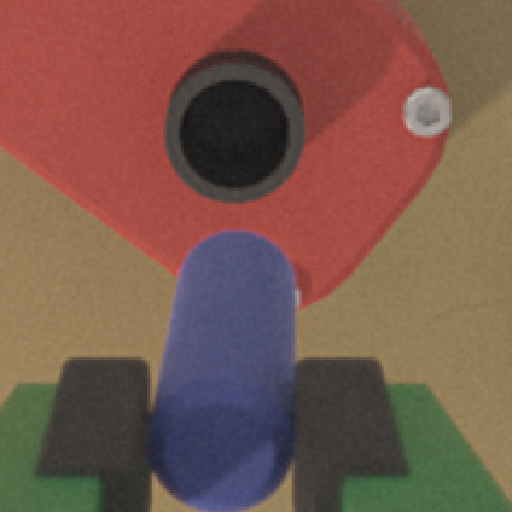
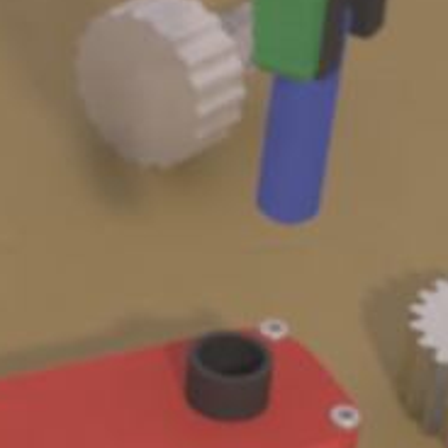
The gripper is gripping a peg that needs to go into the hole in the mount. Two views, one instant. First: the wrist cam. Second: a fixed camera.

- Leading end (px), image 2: (286, 210)
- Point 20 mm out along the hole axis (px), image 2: (241, 259)
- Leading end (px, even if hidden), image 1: (237, 282)
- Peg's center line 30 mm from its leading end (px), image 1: (224, 409)
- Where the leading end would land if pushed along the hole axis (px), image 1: (239, 196)
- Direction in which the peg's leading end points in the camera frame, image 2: [-0.07, 0.83, 0.55]
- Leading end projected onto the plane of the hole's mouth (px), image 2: (267, 367)
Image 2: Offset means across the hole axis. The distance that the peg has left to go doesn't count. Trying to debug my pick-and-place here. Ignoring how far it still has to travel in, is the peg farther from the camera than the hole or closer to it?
Closer
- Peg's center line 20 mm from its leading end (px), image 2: (302, 105)
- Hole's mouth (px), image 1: (234, 134)
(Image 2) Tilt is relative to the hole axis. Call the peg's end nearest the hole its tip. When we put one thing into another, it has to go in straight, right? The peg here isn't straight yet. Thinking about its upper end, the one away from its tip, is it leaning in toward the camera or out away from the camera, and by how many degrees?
In toward the camera, 2 degrees.
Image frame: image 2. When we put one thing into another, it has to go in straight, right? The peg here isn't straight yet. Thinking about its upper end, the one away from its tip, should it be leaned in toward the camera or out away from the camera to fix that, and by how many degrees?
Out away from the camera, 2 degrees.
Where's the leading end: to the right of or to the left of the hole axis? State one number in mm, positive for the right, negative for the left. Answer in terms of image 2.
6.3
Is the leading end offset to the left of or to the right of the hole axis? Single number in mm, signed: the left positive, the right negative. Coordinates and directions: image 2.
-6.3
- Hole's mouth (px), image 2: (231, 356)
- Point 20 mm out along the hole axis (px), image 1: (232, 179)
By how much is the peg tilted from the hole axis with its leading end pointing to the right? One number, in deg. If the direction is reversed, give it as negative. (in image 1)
1
